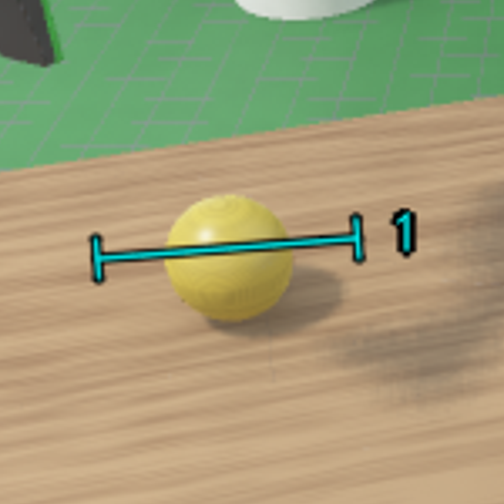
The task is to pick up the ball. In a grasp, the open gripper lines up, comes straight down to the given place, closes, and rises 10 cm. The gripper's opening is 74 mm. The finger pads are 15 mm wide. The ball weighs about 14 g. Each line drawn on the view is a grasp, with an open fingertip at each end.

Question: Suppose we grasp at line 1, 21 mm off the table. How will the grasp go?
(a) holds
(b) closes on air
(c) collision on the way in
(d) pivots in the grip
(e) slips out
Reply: a
